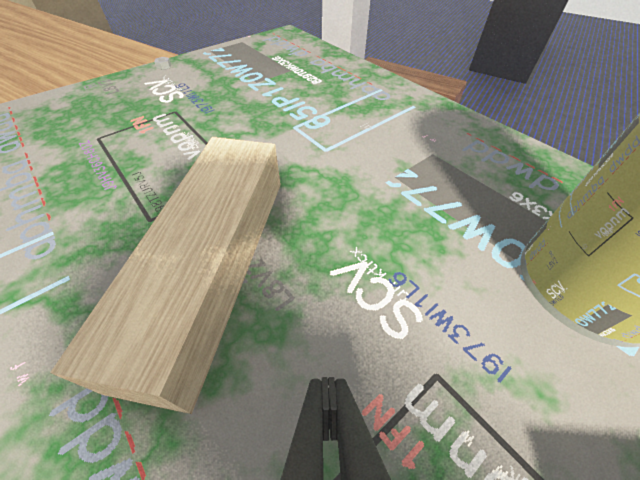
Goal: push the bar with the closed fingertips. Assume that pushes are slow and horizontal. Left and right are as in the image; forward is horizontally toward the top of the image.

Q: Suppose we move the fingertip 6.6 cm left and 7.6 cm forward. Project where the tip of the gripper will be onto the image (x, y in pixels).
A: (200, 236)

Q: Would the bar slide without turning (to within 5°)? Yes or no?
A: Yes

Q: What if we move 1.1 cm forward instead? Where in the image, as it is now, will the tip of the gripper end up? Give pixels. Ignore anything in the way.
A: (327, 361)
